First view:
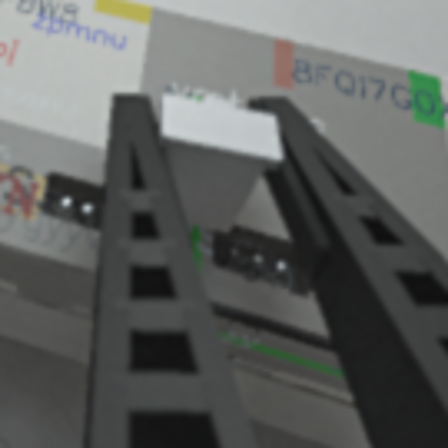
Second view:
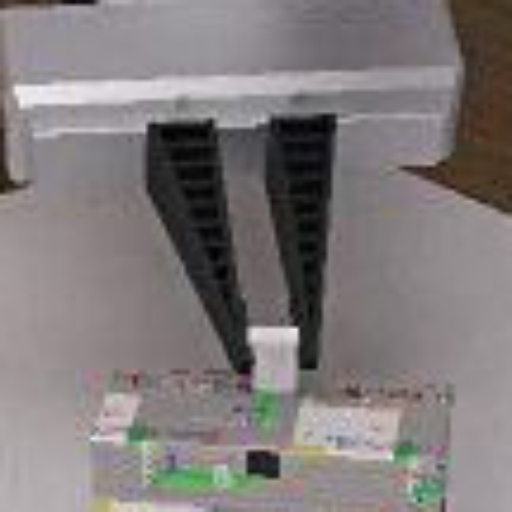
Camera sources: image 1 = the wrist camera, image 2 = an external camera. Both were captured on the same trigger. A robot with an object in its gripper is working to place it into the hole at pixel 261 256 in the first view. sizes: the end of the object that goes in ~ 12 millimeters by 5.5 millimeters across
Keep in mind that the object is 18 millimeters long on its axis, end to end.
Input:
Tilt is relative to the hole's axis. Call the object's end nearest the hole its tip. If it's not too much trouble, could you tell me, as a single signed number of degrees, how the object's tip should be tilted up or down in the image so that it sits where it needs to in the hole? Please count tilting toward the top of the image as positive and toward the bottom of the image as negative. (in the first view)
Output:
+12°
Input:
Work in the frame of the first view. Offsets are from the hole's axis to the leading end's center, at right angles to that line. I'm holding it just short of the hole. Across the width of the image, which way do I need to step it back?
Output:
To the right.
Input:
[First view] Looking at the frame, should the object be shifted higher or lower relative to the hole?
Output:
Lower
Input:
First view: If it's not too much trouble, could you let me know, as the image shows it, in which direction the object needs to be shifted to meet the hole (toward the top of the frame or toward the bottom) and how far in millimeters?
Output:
Toward the bottom of the frame, 6 mm
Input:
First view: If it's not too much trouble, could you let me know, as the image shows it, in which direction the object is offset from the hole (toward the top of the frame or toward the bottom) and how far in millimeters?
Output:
Toward the top of the frame, 6 mm
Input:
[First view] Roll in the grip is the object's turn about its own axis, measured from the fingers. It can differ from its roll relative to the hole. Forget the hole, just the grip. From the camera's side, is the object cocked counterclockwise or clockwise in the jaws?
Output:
clockwise
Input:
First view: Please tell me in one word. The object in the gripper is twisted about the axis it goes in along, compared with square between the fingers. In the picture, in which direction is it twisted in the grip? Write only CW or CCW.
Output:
CW
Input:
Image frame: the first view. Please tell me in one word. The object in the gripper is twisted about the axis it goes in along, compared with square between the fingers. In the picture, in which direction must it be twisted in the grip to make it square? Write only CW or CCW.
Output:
CCW
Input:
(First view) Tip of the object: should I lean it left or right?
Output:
Right.
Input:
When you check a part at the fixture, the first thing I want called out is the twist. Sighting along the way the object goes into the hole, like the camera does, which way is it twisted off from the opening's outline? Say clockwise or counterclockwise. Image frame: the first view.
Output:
counterclockwise
